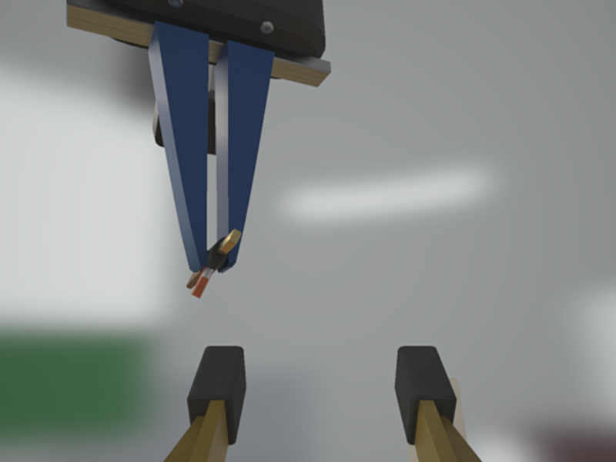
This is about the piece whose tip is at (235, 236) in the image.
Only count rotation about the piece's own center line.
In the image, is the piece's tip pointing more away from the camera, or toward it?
Toward

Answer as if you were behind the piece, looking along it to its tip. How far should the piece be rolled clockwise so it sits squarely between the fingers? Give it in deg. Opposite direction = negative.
27
